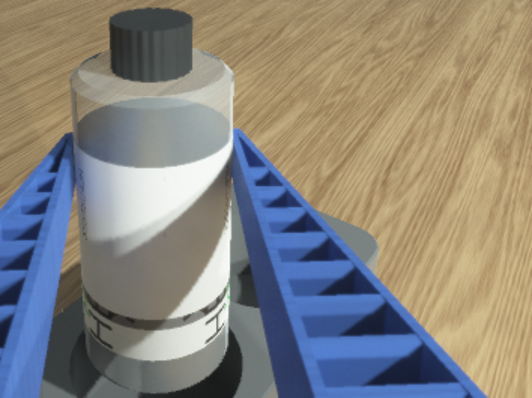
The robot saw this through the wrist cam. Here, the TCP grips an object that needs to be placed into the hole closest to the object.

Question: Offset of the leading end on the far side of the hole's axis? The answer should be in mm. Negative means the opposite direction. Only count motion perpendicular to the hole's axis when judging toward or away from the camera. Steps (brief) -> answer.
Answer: Leading end at [157, 340], hole at [156, 358]
Gap along the axis ≈ 8.5 mm
Pushed straight in, it lands at [157, 364]
Its miss has a component of 6.1 px nearer to the camera
Scale that way ≈ 2.9 px/mm
Offset = 6.1 / 2.9 = 2.1 mm
Answer: -2.1
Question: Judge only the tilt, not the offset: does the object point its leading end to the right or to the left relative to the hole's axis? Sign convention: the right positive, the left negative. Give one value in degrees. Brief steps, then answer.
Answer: Leading end at [157, 340]
50 mm back along its center line: [154, 180]
If it were straight, that would be at [154, 184]
The difference has a component of 0.8 px to the left
At about 4.01 px/mm, that's 0.8 / 4.01 = 0.2 mm
Its tail end leans asin(0.2 / 50) = 0° that way
Answer: 0
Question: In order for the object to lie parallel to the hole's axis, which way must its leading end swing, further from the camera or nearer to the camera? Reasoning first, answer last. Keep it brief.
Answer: If it were straight, the object would be seen about 44° from end-on
It's seen about 47° from end-on
Its tail end leans 47 - 44 = 3° further from the camera, so its leading end points nearer to the camera
Answer: further
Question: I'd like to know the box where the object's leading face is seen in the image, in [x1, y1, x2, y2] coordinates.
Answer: [93, 297, 220, 392]
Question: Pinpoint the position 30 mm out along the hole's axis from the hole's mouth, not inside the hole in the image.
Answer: [155, 272]
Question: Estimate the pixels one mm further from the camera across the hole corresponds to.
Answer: 2.9
